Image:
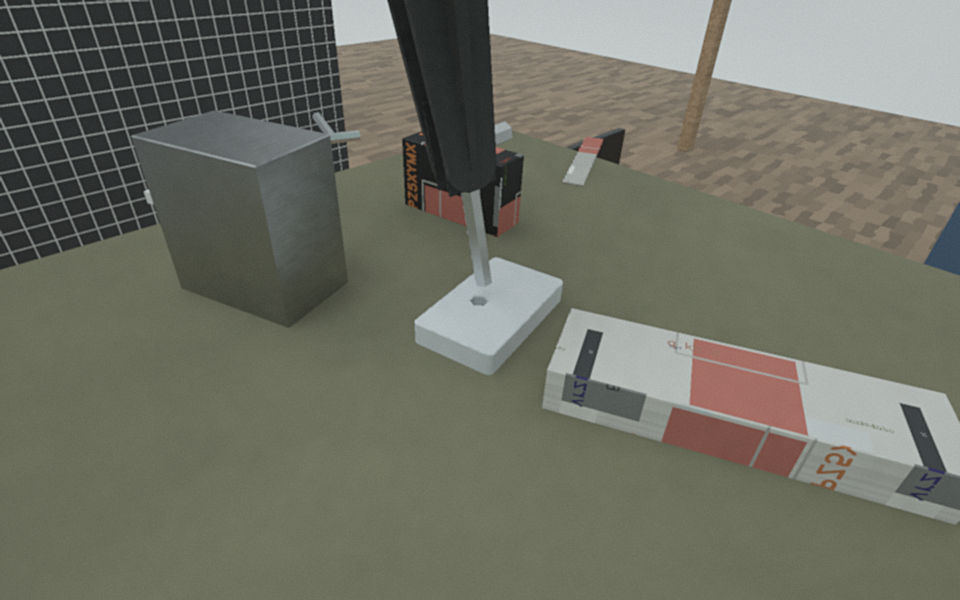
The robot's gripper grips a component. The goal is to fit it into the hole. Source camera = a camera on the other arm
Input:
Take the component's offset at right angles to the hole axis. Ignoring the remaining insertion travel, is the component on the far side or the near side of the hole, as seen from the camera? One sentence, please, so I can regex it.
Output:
It is on the far side.

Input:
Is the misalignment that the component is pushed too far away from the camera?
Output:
Yes

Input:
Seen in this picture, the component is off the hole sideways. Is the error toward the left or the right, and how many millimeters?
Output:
Toward the right, 2 mm

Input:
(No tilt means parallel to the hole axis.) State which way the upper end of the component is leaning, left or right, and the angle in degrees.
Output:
Left, 9 degrees

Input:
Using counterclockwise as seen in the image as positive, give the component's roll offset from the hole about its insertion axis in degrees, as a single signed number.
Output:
-20
